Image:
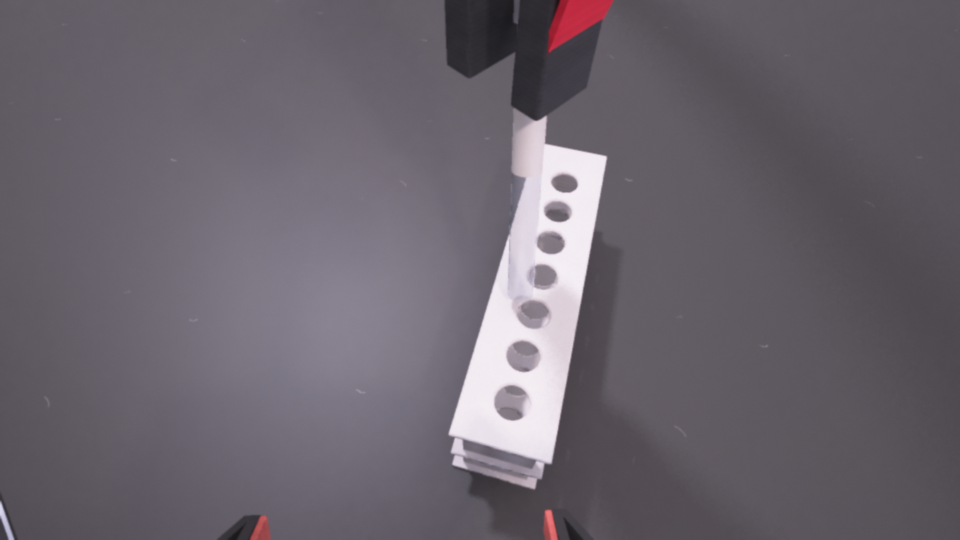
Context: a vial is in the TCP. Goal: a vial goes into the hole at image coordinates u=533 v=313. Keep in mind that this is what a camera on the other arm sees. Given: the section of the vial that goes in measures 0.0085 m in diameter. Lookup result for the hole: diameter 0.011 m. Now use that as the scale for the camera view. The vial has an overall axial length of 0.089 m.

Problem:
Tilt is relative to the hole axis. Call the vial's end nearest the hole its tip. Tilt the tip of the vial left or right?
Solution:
Left
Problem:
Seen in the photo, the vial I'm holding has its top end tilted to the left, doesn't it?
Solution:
Yes
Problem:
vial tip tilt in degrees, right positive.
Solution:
6.0
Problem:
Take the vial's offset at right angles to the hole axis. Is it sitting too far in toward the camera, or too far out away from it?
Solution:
Too far out away from it
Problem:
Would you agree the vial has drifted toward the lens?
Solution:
No
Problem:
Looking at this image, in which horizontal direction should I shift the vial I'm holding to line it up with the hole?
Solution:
To the right.
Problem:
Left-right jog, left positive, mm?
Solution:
-5.5 mm
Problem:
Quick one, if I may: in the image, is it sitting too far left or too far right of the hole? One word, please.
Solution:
left
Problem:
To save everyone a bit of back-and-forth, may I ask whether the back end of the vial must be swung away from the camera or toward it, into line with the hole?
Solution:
Toward
